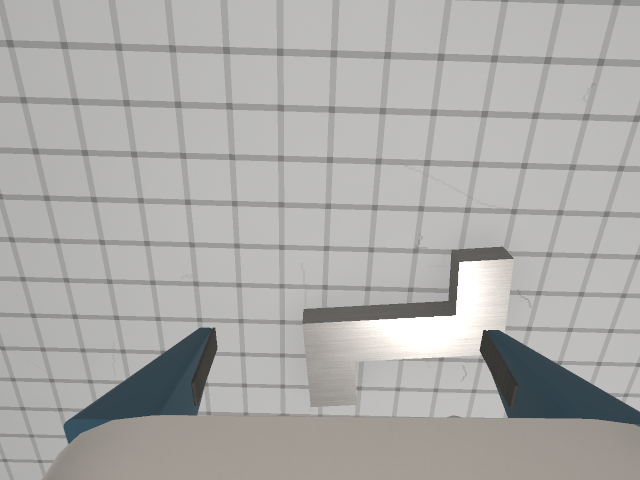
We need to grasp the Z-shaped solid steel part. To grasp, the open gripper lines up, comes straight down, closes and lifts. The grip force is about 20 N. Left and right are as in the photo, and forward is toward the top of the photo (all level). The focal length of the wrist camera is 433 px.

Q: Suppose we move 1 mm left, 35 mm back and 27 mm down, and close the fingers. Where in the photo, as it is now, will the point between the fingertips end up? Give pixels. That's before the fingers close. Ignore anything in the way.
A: (341, 366)

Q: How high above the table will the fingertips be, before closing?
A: 3 mm

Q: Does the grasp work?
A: Yes
